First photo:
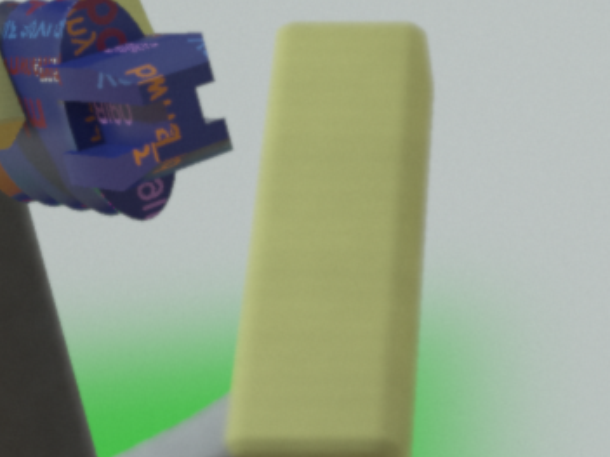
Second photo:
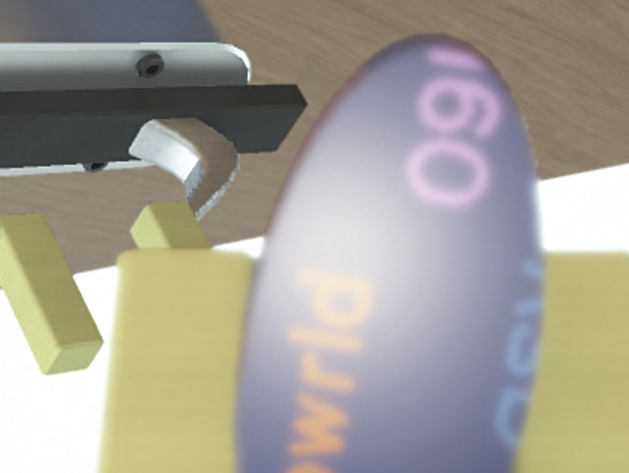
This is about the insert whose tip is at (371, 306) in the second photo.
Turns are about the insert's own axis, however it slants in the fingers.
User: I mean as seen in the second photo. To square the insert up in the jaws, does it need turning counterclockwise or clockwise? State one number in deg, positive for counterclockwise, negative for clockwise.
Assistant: 10
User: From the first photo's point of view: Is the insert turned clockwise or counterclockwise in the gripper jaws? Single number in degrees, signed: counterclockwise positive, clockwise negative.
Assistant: 10
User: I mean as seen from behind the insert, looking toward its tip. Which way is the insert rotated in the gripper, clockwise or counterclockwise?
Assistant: clockwise
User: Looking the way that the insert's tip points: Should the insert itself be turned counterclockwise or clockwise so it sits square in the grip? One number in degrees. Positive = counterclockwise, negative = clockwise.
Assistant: 10
